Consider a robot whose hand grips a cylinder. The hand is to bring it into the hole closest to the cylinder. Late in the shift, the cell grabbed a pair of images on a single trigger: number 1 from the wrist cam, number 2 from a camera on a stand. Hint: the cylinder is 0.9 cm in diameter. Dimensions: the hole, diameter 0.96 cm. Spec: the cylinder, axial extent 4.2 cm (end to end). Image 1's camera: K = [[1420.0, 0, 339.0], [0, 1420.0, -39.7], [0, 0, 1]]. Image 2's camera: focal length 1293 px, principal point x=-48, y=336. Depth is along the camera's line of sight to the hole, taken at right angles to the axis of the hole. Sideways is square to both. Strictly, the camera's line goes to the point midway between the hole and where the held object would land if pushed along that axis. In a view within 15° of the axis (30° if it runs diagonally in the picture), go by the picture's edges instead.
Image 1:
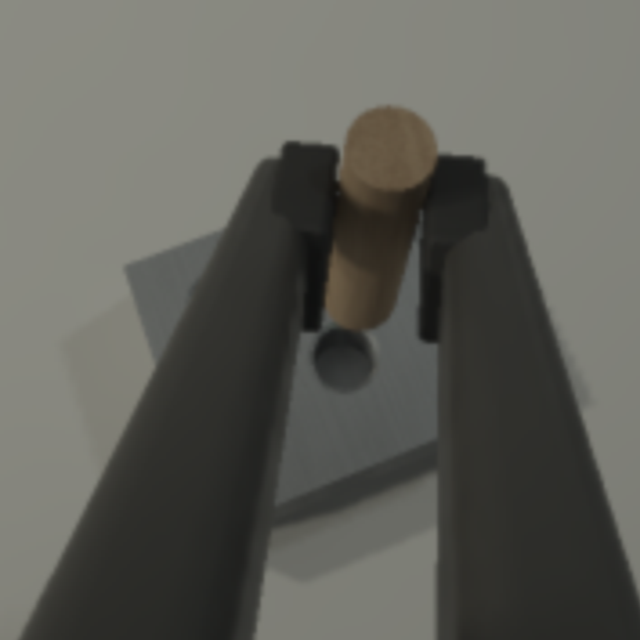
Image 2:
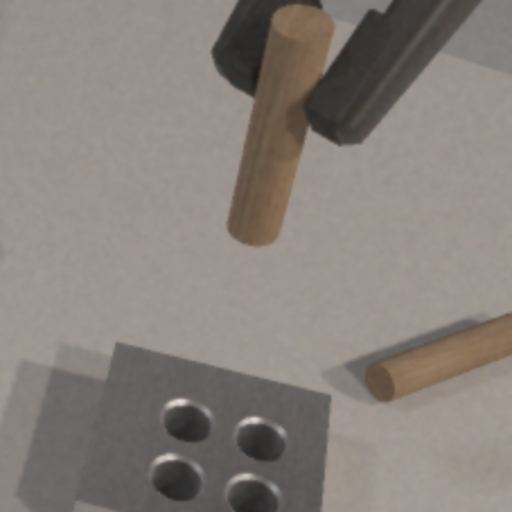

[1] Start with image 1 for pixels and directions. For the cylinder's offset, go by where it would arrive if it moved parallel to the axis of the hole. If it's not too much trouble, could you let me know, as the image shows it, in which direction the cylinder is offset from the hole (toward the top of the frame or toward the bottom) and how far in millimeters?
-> Toward the bottom of the frame, 3.6 mm
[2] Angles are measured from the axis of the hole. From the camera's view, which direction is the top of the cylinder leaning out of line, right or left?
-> Right
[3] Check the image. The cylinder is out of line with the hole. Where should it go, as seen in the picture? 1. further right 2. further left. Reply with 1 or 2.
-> 2
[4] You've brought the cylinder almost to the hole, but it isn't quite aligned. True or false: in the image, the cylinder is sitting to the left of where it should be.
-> False
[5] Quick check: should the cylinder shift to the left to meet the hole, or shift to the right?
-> It should shift to the left.
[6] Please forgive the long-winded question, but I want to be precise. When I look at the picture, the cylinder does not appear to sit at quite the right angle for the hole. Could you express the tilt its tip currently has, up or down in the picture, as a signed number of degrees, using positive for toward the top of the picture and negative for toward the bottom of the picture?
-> -4°
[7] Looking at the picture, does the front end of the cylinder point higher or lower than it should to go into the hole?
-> lower
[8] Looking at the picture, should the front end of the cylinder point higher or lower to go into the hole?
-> higher
